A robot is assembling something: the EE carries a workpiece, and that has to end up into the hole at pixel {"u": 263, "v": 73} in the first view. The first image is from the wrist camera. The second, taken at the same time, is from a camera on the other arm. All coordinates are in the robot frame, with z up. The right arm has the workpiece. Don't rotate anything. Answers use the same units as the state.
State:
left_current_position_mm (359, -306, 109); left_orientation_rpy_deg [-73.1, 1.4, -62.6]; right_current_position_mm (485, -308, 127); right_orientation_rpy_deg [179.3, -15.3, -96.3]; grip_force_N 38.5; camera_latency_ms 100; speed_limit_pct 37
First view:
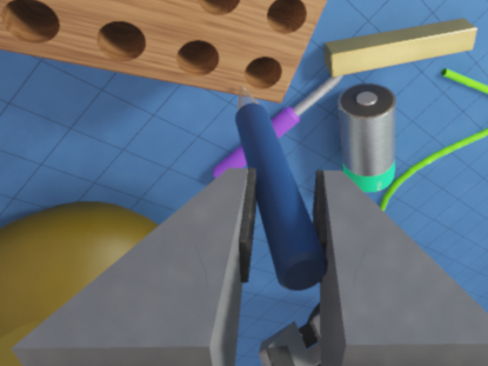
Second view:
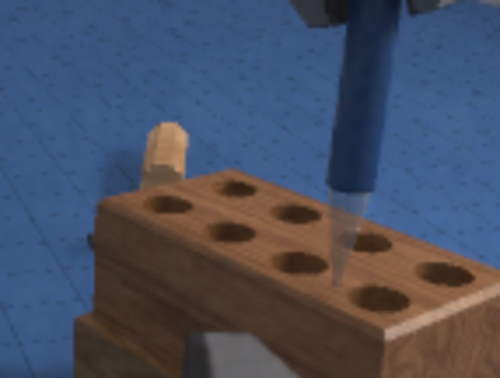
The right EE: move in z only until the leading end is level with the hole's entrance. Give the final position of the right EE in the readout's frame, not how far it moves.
(485, -308, 125)
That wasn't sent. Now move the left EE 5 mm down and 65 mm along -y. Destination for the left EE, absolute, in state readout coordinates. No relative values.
(359, -371, 104)
